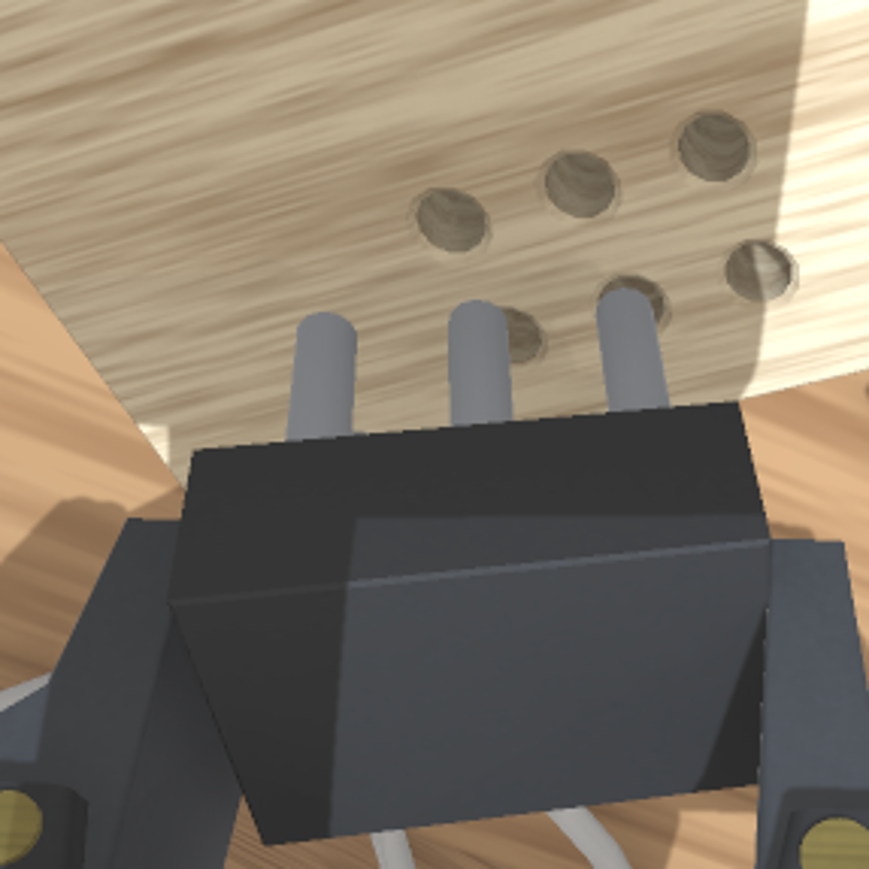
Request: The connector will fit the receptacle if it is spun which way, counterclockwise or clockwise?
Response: counterclockwise

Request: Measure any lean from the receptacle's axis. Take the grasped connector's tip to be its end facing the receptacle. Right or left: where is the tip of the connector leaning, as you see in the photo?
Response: left

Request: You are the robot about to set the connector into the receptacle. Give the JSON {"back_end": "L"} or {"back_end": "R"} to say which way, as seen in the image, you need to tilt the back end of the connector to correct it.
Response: {"back_end": "L"}

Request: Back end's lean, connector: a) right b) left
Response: a

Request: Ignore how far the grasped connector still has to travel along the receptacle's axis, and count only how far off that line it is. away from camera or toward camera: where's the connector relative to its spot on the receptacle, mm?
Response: away from camera, 9.5 mm

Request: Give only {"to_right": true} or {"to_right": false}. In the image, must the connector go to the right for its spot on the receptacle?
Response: {"to_right": true}

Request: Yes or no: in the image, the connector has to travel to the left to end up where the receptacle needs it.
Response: No

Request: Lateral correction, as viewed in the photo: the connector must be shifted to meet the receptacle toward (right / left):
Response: Right
